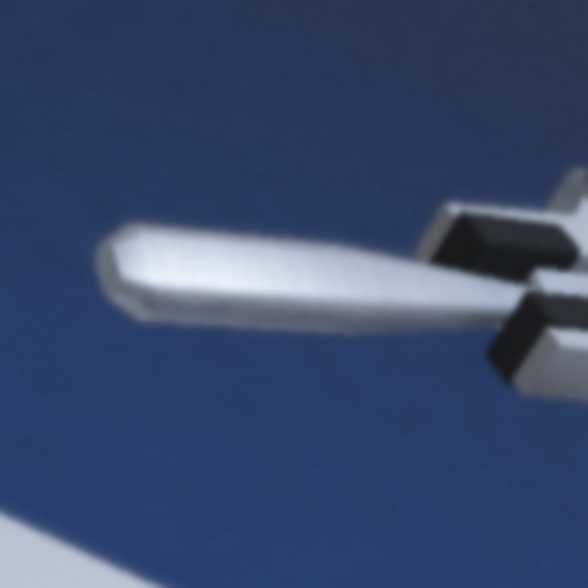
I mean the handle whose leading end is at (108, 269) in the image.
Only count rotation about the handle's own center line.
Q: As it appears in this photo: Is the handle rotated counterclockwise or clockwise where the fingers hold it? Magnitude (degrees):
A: clockwise, 19°

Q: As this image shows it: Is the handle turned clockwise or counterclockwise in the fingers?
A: clockwise

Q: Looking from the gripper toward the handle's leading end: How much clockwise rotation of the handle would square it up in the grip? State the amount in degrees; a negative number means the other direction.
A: 19
